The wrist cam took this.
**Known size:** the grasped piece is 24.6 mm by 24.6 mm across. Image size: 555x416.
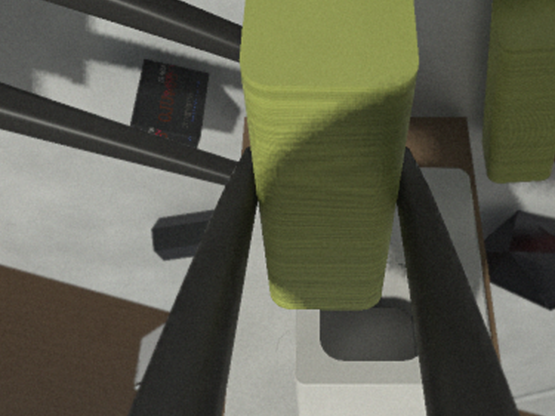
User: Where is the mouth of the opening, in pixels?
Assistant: (371, 310)
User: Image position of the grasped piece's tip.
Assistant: (326, 257)
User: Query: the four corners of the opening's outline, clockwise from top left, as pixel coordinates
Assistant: (320, 263), (419, 263), (427, 360), (319, 360)
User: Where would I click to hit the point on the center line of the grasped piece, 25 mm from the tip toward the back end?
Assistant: (326, 200)
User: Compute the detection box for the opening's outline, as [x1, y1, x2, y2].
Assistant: [319, 263, 427, 360]
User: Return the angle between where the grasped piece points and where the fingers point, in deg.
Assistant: 62.9
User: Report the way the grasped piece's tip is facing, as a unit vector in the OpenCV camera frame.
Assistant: [-0.01, 0.59, 0.81]
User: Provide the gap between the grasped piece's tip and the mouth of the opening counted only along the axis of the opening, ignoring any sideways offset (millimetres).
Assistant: 36
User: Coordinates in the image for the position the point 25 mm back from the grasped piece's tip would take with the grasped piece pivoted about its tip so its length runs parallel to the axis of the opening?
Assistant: (325, 197)
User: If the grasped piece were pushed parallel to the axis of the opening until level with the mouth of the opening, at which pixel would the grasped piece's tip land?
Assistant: (327, 322)
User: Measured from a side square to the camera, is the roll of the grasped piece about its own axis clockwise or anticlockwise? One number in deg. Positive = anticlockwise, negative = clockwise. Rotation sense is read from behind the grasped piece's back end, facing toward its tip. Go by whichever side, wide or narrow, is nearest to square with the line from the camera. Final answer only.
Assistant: 0.4
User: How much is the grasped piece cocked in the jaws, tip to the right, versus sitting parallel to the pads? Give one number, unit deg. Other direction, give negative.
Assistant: -0.8
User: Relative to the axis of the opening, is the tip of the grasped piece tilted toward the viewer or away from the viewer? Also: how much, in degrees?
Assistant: 1.3° away
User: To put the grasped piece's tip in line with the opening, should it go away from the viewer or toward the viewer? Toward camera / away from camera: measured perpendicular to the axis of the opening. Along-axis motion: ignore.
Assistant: Away
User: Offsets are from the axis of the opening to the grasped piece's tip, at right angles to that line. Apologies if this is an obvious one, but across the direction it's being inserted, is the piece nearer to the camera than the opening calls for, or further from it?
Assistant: nearer
